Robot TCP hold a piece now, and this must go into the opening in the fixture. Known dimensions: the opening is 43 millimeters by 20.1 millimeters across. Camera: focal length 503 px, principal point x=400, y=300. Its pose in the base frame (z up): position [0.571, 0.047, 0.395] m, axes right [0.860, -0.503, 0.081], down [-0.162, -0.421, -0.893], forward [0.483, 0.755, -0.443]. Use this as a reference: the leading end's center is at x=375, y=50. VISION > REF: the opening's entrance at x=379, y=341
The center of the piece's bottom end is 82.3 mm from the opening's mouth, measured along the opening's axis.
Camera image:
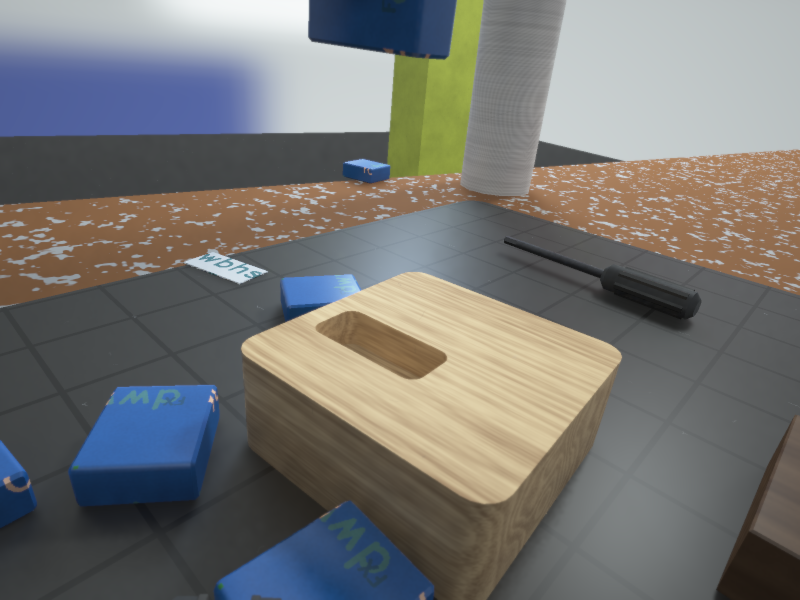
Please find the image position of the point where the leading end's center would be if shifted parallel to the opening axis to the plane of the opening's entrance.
x=360, y=331

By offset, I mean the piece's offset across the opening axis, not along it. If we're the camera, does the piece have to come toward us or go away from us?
toward us

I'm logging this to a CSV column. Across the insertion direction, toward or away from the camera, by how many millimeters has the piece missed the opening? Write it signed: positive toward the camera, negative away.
-6

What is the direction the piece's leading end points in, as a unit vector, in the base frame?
[-0.01, 0.04, -1.00]

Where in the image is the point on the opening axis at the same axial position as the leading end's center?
x=400, y=52

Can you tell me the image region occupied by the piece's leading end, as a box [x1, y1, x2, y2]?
[310, 41, 446, 59]

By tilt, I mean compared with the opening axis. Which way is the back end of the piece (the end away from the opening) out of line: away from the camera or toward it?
Toward it

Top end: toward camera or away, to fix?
away

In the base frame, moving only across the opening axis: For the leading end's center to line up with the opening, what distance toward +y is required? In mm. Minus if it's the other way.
-8

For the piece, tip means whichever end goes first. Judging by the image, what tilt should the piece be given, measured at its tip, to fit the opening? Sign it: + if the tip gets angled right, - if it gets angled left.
2°

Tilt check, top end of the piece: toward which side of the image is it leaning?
Right

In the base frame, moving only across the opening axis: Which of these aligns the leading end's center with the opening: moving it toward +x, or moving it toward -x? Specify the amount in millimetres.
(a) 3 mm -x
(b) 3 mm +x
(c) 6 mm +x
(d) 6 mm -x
b

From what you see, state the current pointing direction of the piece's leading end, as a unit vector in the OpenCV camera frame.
[-0.11, 0.88, 0.47]

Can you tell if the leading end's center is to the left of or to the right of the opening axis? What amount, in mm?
6 mm left

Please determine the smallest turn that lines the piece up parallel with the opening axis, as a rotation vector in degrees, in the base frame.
[-2, -1, 0]
